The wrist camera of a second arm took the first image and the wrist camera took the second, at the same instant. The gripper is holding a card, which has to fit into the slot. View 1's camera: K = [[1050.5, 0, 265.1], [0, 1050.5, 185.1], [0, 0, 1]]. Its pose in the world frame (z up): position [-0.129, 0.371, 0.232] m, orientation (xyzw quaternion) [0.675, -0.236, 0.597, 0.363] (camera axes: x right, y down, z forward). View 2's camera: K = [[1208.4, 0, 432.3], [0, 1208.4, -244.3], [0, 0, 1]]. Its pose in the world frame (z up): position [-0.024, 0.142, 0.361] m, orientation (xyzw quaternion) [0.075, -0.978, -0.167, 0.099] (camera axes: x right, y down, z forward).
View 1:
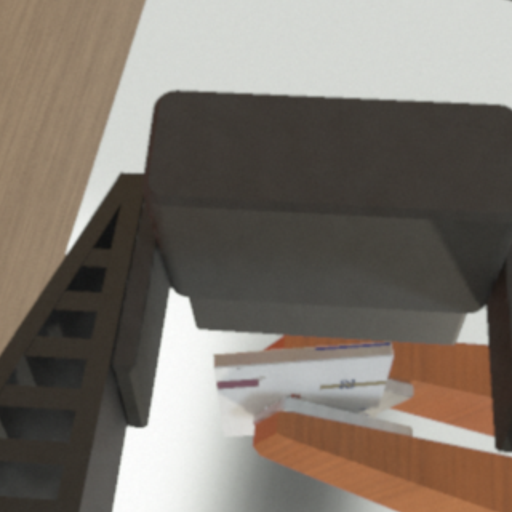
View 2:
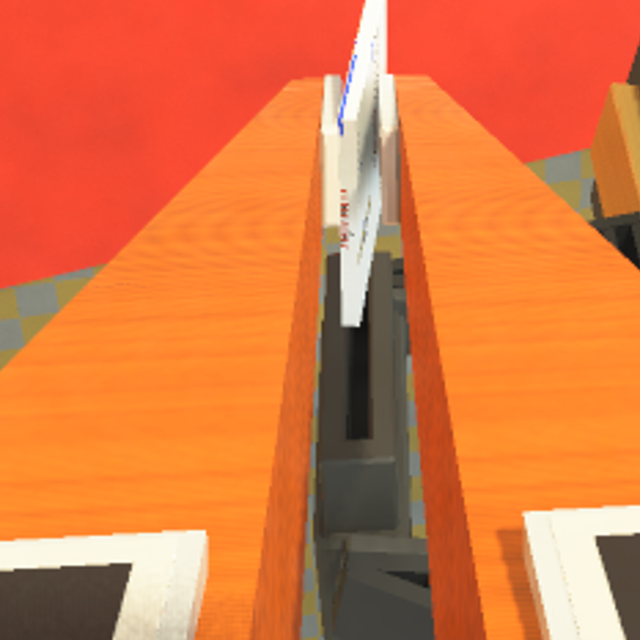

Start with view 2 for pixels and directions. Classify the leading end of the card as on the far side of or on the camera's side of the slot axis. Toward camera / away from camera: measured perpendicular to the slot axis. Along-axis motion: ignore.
far side
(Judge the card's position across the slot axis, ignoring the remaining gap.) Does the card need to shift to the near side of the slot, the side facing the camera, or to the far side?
near
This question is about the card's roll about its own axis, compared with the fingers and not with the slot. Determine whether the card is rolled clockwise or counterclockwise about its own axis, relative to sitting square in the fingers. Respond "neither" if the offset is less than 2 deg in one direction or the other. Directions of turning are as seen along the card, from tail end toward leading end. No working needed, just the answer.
clockwise
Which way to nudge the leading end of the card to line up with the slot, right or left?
left
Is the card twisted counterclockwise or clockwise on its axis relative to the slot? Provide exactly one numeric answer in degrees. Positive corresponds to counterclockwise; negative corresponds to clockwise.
-8
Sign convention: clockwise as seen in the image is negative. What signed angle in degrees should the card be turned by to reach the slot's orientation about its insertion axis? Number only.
8
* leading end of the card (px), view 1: (303, 354)
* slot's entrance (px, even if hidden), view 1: (326, 302)
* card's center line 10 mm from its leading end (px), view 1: (301, 379)
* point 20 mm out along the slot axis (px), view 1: (323, 356)
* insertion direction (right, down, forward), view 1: [-0.03, -0.47, -0.88]
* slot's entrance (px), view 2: (358, 346)
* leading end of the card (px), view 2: (365, 247)
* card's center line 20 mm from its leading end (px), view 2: (364, 125)
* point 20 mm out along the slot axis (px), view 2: (351, 238)
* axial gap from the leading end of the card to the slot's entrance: 0.0152 m
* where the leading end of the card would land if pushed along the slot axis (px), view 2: (370, 327)
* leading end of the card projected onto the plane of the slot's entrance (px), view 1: (303, 313)
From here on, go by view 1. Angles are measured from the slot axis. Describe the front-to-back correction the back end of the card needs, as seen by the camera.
Leaning away from the camera
